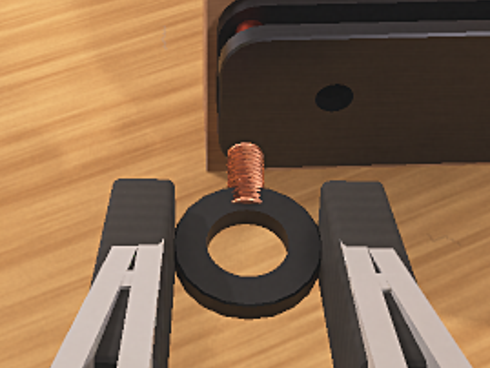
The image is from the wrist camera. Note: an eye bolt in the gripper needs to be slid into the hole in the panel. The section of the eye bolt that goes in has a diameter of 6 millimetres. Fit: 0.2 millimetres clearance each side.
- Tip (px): (245, 154)
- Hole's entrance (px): (334, 98)
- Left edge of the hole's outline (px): (315, 100)
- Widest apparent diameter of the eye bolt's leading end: 35 px
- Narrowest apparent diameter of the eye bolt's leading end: 24 px
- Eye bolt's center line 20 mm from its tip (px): (247, 254)
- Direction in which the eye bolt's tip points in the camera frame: [0.02, -0.76, 0.65]
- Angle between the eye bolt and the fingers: 21°
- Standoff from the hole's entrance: 9.9 mm
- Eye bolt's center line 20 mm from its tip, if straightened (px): (253, 254)
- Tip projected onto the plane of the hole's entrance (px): (241, 111)
